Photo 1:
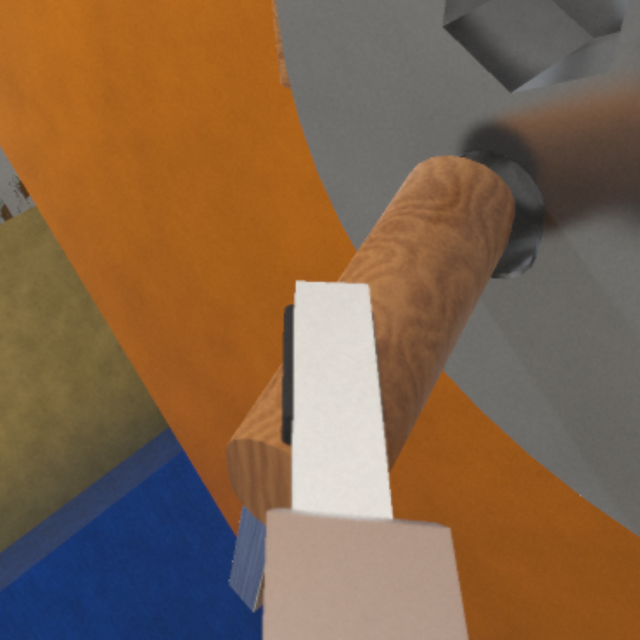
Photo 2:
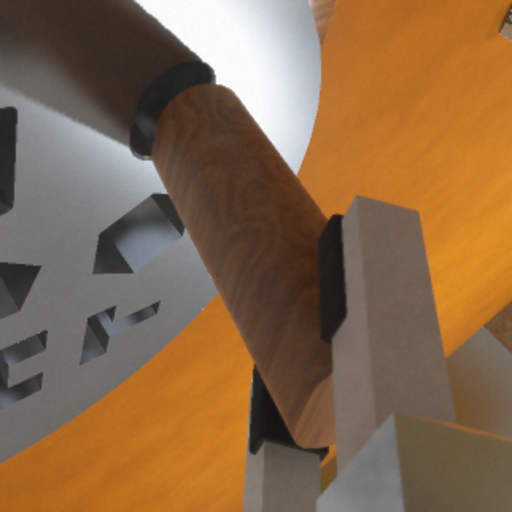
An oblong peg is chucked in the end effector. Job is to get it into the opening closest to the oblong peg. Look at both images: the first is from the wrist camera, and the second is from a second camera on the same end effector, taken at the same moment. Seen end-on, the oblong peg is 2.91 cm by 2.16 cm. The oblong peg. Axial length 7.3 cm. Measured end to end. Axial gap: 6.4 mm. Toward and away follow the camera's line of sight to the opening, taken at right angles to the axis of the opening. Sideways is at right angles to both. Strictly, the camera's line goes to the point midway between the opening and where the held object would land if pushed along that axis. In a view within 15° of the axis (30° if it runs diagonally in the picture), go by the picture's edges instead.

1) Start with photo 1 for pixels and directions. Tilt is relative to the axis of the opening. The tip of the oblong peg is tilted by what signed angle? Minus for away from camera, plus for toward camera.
-2.6°
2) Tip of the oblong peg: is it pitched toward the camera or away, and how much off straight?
Away, 2.6°
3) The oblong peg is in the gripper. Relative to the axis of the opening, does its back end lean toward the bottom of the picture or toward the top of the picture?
Down
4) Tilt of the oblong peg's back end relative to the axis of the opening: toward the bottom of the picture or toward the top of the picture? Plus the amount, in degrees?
15.5° down
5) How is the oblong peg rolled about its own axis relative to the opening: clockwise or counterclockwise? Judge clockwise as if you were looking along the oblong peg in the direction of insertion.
Clockwise
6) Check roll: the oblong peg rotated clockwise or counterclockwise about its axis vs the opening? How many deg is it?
2.6° clockwise
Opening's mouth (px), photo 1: (486, 215)
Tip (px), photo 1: (456, 213)
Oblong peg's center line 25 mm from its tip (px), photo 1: (408, 293)
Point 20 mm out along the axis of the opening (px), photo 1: (428, 260)
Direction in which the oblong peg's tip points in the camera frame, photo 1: [0.58, -0.62, 0.54]
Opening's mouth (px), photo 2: (173, 112)
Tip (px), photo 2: (196, 133)
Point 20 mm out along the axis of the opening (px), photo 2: (221, 167)
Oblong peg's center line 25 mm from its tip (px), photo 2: (239, 203)
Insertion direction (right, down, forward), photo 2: [-0.54, -0.64, 0.55]
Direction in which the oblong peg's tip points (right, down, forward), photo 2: [-0.33, -0.61, 0.72]
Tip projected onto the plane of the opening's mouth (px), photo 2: (182, 117)
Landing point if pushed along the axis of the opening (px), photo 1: (474, 199)
